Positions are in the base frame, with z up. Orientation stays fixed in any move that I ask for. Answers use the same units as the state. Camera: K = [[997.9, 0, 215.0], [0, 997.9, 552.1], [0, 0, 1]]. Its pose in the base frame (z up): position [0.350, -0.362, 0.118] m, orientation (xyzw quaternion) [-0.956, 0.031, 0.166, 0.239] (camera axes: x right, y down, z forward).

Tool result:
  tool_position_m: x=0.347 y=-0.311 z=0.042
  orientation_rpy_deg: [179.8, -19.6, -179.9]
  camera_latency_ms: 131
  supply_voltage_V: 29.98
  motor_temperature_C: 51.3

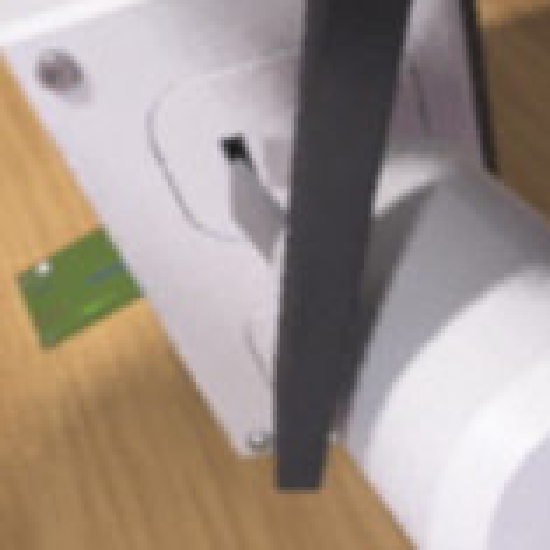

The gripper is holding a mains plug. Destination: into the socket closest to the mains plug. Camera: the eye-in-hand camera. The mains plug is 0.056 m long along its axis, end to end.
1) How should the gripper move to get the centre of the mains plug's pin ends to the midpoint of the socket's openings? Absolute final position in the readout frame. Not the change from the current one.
x=0.347 y=-0.303 z=0.039
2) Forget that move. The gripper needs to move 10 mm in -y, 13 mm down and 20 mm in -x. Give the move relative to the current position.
x=-0.020 y=-0.010 z=-0.013
